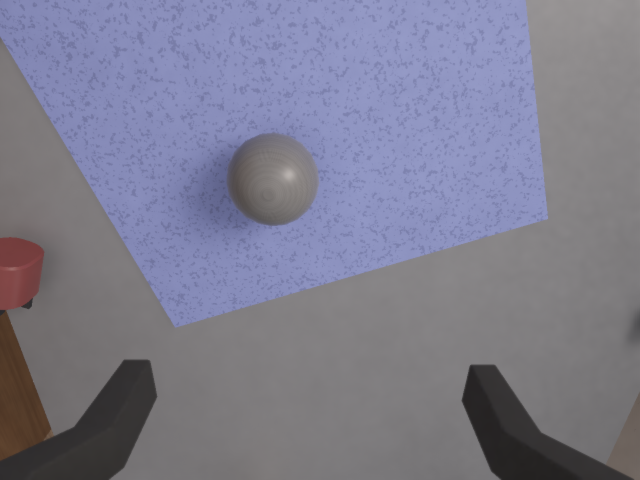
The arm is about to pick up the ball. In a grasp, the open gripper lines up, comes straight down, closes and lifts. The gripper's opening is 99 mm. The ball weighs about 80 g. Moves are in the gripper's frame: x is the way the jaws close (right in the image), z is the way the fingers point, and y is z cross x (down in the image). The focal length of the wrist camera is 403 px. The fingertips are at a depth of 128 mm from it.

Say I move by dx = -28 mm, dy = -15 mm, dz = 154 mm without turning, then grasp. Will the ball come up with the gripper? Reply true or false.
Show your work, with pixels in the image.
Open fingertips: (194, 185) and (347, 188)
Their height above the table: 52 mm
Way in: clear.
The fingers overlap it by 11 mm from their tips.
They meet a corner or a slope.
That's too steep for friction to hold.
Answer: false

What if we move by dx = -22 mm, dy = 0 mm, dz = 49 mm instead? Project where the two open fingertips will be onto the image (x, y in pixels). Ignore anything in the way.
(144, 293) and (376, 297)

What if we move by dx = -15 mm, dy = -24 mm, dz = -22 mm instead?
(46, 369) and (452, 375)

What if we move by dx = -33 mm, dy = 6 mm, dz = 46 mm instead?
(117, 310) and (350, 314)

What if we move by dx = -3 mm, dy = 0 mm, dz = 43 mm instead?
(185, 302) and (424, 306)

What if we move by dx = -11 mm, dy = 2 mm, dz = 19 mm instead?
(143, 343) and (416, 348)

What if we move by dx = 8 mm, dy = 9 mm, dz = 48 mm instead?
(216, 314) and (442, 317)

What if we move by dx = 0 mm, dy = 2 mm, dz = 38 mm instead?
(188, 314) and (432, 318)
